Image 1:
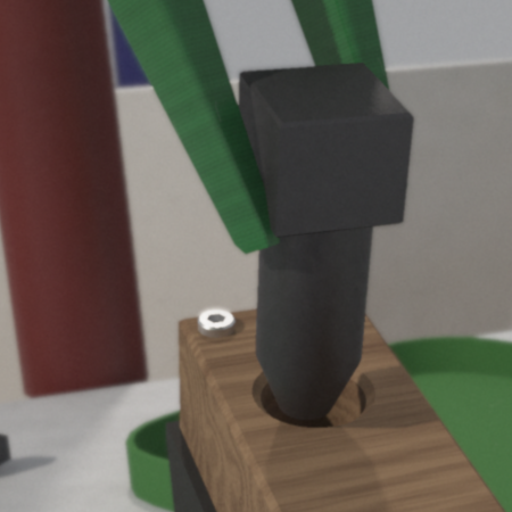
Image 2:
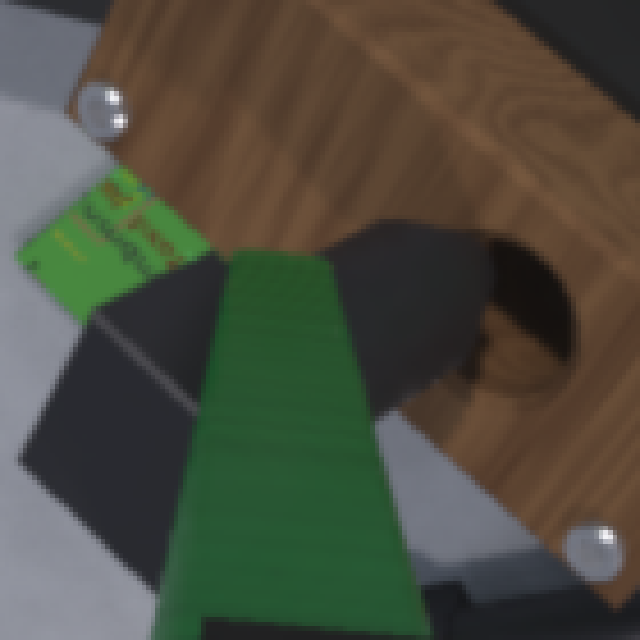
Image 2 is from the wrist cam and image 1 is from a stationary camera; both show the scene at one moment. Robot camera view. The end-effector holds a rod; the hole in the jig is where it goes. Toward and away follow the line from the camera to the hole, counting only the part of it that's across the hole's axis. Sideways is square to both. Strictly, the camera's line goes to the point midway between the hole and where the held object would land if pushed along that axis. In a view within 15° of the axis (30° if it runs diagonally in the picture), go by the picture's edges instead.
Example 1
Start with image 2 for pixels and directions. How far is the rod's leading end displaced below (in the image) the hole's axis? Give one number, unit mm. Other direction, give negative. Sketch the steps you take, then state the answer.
Tip at (458, 269), hole at (492, 322)
Gap along the axis ≈ 2.0 mm
Pushed straight in, it lands at (467, 264)
Its miss has a component of 62.9 px up in the image
Scale that way ≈ 9.72 px/mm
Offset = 62.9 / 9.72 = 6.5 mm
Final answer: -6.5
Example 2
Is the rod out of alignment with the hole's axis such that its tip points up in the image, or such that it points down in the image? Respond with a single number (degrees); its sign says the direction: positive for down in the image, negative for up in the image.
0
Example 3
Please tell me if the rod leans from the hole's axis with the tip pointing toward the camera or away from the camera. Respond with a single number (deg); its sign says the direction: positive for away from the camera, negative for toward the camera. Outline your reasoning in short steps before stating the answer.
If it were straight, the rod would be seen about 35° from end-on
It's seen about 36° from end-on
Its rear end leans 36 - 35 = 1° away from the camera, so its tip points toward the camera
Final answer: -1
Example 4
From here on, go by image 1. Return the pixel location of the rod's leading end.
(305, 403)
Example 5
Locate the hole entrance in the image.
(313, 391)
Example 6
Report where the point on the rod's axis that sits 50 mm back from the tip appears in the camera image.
(323, 110)
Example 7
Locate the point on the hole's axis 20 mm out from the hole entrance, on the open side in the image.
(319, 286)
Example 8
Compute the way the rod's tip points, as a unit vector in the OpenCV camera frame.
[-0.08, 0.82, 0.57]
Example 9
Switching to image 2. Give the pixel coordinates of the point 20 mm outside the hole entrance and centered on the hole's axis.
(392, 390)
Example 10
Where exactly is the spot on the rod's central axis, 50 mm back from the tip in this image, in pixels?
(151, 452)
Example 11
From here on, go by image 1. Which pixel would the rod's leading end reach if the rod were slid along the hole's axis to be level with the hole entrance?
(305, 414)
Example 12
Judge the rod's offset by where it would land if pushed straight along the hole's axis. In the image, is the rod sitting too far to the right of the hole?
No
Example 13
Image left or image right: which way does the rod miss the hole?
Image left
